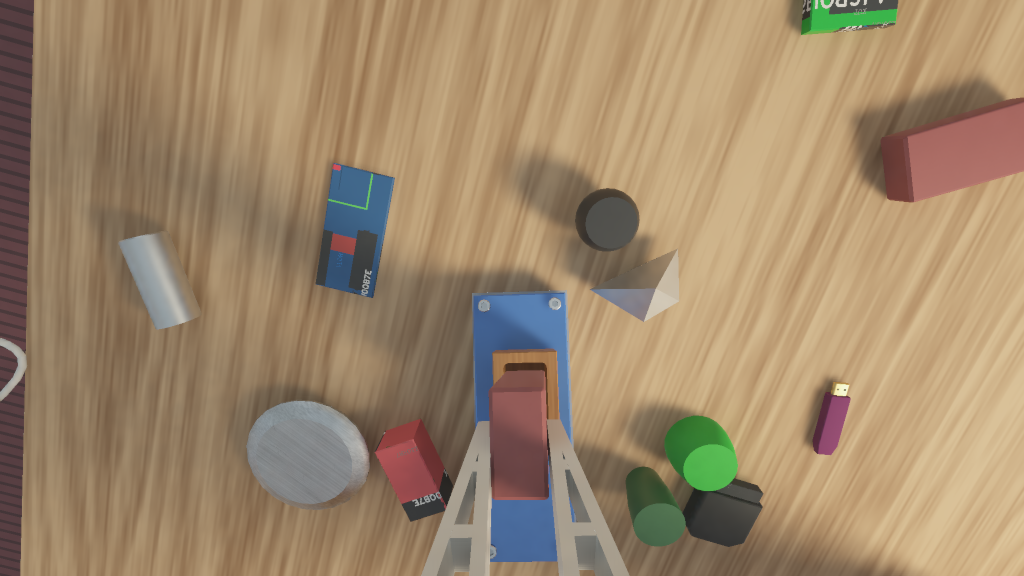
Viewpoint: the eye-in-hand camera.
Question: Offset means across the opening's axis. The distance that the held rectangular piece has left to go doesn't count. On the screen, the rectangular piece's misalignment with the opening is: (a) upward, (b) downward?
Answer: (b) downward

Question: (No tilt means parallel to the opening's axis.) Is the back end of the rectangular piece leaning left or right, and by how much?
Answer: Left, 2°

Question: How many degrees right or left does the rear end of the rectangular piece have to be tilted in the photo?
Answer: 2° right.
